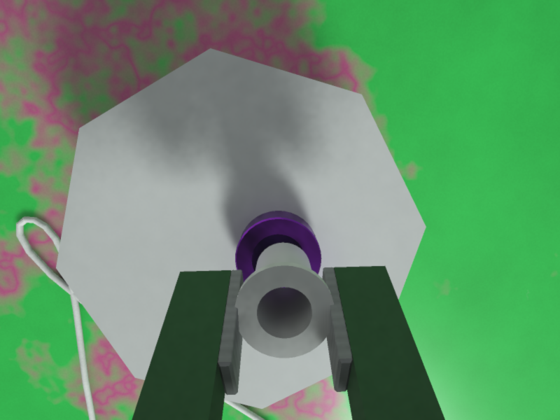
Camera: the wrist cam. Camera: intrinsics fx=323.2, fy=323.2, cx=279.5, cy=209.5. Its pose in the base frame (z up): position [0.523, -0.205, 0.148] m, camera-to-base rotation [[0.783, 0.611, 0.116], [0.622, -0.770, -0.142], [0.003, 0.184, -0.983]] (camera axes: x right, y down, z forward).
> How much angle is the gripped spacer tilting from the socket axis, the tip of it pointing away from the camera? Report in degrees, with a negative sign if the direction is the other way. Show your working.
If it were straight, the gripped spacer would be seen about 21° from end-on
It's seen about 21° from end-on
Its back end leans 21 - 21 = 0°
Answer: 0

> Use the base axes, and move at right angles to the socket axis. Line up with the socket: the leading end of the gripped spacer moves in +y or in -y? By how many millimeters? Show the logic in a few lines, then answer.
Move right ≈ -1.4 mm, along [0.77, 0.63, 0.00]
Move away from the camera ≈ -1.2 mm, along [0.63, -0.77, 0.00]
y: -1.4 × 0.63 + -1.2 × -0.77 = 0.0 mm
Answer: 0.0 mm

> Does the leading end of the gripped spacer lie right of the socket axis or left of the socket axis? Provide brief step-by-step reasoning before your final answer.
Tip at (283, 268), socket at (278, 260)
Gap along the axis ≈ 3.7 mm
Pushed straight in, it lands at (283, 263)
Its miss has a component of 4.8 px right
Scale that way ≈ 3.52 px/mm
Offset = 4.8 / 3.52 = 1.4 mm
Answer: Right

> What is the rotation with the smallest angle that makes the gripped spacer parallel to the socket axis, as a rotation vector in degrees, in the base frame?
[0, 0, 0]

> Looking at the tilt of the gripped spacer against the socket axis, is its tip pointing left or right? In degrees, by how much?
0°

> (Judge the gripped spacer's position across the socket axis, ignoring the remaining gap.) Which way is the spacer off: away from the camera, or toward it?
away

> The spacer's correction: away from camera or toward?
Toward the camera.

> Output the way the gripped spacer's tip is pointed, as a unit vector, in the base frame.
[0.00, 0.00, -1.00]

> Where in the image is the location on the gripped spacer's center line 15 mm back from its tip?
(283, 292)

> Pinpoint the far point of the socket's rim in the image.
(278, 285)

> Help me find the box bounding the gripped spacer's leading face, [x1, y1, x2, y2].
[256, 242, 310, 293]

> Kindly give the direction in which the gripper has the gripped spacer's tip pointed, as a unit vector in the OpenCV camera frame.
[0.00, -0.18, 0.98]

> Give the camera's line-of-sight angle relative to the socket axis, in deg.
19
